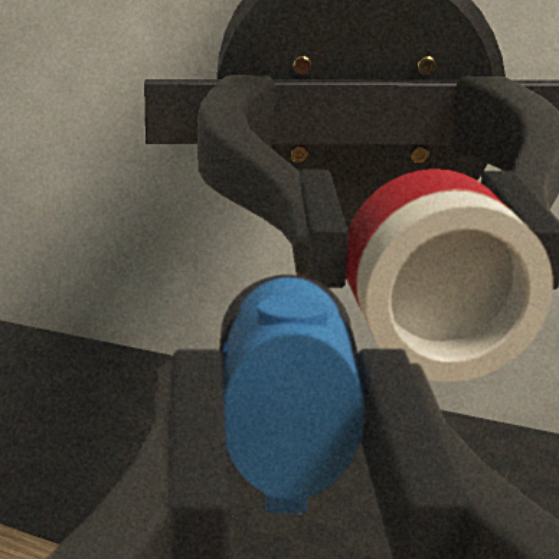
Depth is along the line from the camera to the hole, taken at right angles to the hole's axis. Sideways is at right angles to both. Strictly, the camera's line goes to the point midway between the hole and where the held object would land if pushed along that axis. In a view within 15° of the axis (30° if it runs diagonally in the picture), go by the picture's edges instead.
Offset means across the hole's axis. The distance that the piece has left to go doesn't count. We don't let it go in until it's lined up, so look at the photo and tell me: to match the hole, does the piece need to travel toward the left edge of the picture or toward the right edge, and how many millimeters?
Toward the right edge, 27.4 mm
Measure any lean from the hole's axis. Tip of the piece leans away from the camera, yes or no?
Yes
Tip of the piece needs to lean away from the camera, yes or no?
No
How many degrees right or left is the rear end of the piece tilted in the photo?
3.0° left.
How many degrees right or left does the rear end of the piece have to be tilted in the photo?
3.0° right.
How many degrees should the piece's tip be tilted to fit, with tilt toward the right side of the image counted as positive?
-3.0°
